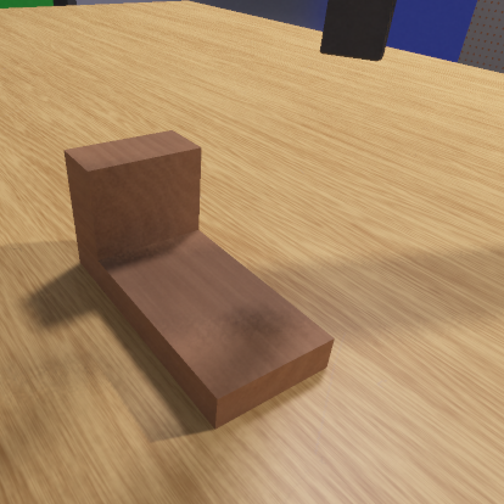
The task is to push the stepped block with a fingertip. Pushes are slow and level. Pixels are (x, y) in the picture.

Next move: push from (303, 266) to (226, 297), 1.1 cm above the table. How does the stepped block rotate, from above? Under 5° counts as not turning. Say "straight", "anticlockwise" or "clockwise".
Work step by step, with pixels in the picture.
In the picture, it goes mostly left.
The center of mass is at (169, 256). Projected to the push's height, it's at (169, 270).
The push's line passes below the center of mass.
Pushing left, below the center of mass, turns it clockwise.
Answer: clockwise
